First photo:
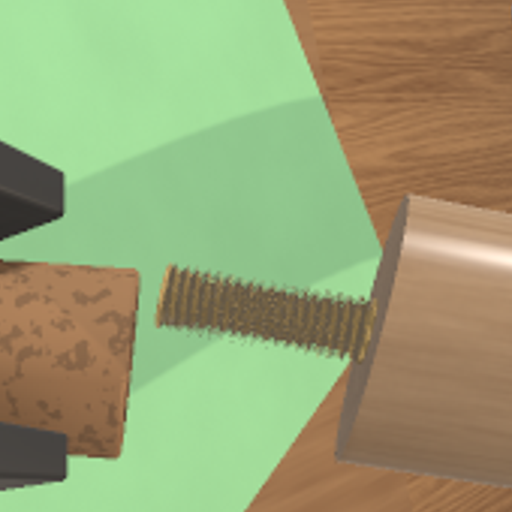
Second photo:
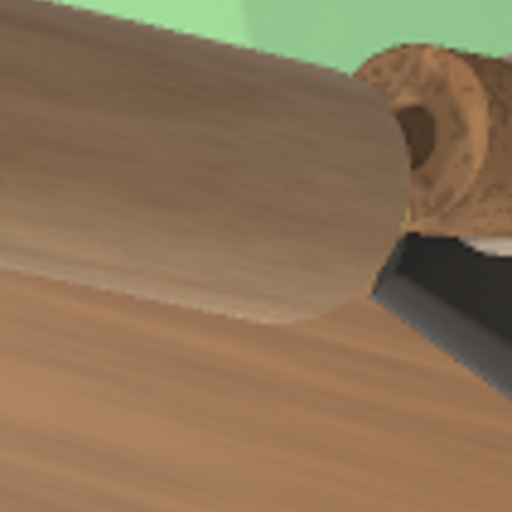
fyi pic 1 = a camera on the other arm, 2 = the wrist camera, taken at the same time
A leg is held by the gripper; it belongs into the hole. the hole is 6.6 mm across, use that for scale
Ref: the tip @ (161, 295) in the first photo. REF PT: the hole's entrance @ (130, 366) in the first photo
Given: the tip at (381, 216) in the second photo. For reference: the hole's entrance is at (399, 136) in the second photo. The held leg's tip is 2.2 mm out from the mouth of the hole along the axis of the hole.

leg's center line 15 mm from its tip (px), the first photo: (329, 324)
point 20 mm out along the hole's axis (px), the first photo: (345, 383)
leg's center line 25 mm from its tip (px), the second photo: (248, 186)
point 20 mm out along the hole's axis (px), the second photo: (272, 118)
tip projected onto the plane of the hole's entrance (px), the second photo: (395, 217)
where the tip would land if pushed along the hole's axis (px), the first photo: (137, 293)

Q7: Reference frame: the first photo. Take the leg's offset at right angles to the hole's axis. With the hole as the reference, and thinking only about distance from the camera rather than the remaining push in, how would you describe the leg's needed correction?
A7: Further from the camera

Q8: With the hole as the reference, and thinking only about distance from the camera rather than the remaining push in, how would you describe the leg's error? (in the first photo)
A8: Closer to the camera than the target

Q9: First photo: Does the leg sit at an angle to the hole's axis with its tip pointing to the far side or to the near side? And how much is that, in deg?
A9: 5 deg to the far side

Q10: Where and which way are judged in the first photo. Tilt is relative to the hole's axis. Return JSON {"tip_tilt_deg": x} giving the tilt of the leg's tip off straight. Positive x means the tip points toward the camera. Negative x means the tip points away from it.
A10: {"tip_tilt_deg": -5}

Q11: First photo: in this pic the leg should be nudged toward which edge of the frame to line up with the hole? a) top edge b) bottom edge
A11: b

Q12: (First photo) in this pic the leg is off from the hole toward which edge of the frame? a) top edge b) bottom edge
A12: a

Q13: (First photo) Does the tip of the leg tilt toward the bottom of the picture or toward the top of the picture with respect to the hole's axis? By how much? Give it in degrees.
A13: 6 deg up

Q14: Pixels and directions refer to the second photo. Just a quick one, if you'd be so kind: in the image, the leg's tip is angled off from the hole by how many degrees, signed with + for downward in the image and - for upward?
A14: +4°

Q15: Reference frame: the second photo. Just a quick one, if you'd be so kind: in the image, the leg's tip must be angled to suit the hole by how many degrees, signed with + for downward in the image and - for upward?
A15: -4°
